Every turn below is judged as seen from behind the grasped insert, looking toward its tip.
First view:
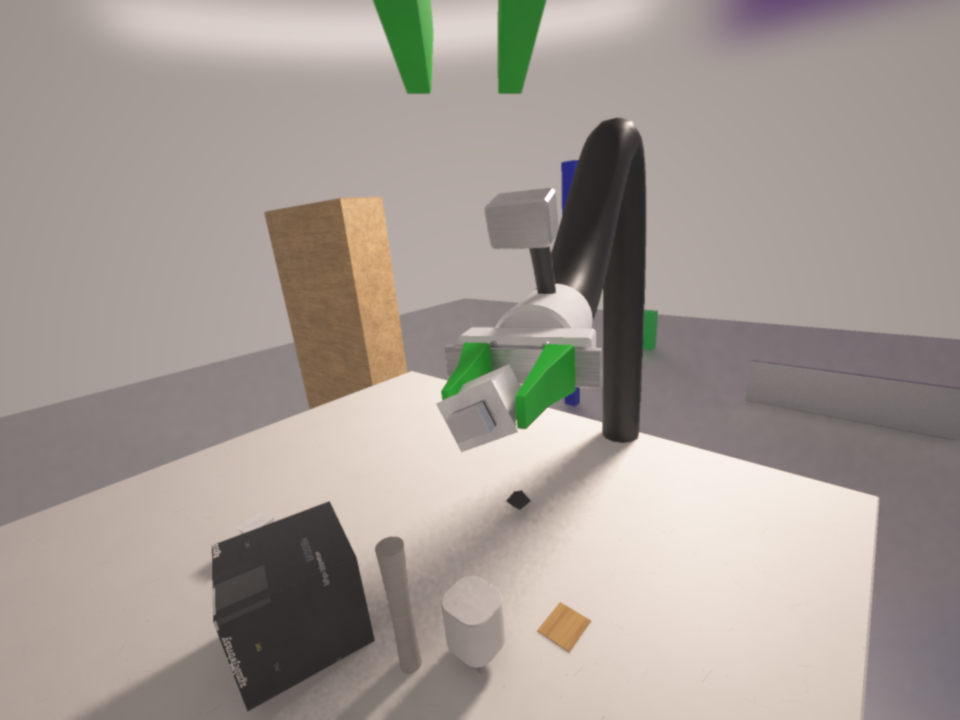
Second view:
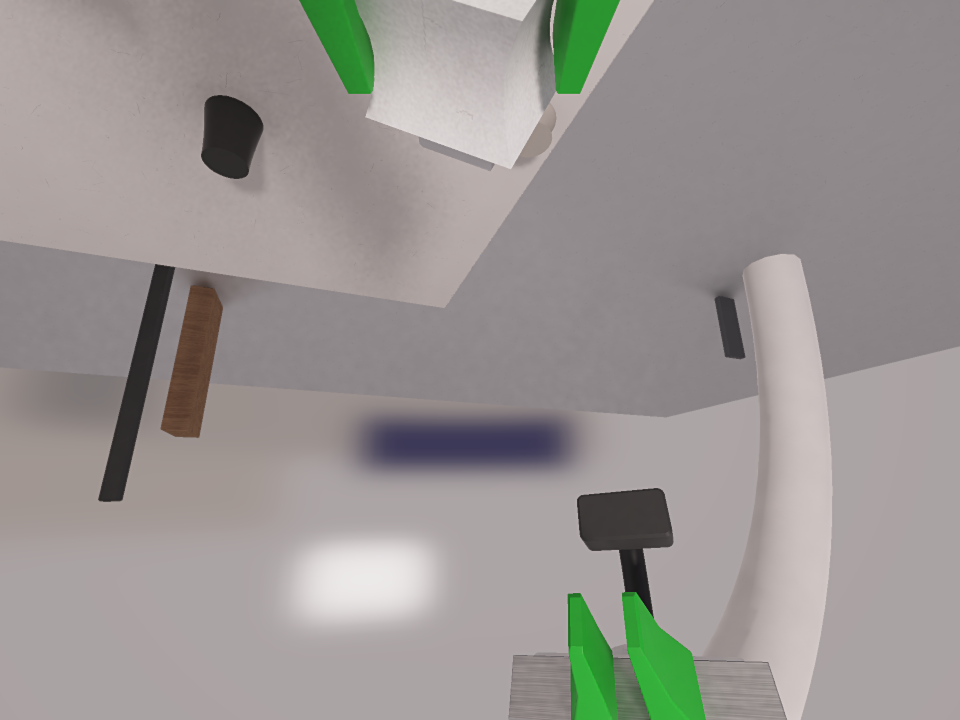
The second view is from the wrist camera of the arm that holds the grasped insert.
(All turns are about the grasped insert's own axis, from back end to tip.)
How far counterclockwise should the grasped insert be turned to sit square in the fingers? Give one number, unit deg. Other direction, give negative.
+25
